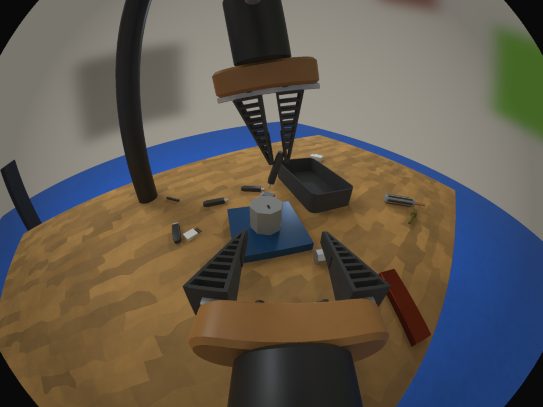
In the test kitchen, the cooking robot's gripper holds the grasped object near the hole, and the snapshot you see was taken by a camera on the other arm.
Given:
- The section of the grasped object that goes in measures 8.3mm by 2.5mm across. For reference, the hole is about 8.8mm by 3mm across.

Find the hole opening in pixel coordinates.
[268, 206]
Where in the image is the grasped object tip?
[268, 187]
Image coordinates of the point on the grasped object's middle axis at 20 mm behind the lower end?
[274, 172]
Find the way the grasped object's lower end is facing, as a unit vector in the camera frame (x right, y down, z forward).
[-0.31, 0.82, 0.49]
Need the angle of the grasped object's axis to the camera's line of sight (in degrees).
65
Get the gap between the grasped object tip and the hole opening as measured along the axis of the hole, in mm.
29.5
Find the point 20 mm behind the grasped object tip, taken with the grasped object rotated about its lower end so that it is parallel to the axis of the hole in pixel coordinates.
[269, 172]
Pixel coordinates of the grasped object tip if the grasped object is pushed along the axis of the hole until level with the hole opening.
[268, 207]
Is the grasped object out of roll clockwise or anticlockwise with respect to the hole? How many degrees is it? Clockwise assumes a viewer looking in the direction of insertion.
Unclear from this view: probably between 44° clockwise and 20° anticlockwise. I'd look again from closer, or from another side.
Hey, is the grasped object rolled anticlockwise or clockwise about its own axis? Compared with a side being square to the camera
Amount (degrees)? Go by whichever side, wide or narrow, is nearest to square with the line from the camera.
Unclear from this view: somewhere between 25° clockwise and 39° anticlockwise. A closer look or another angle would help.
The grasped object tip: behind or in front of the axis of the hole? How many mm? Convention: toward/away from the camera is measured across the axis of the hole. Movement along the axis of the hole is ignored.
Hard to tell from this view: somewhere between 5.0 mm in front and 5.0 mm behind. A closer look or another angle would help.
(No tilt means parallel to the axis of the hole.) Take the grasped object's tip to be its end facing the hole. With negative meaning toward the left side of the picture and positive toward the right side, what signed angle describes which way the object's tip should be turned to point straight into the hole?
+17°
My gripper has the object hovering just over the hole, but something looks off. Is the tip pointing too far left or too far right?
Too far left.
